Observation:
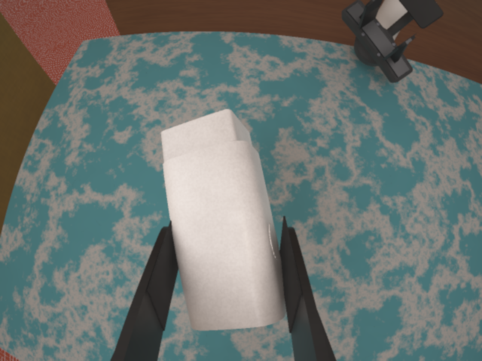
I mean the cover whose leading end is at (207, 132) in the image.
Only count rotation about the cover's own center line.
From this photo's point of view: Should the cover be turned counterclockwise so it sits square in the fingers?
no

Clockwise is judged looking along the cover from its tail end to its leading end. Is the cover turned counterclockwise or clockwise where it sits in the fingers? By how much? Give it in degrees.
counterclockwise, 16.6°

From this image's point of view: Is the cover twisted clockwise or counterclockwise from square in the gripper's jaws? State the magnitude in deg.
counterclockwise, 16.6°

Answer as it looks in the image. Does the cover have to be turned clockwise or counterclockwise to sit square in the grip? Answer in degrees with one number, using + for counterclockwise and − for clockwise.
-16.6
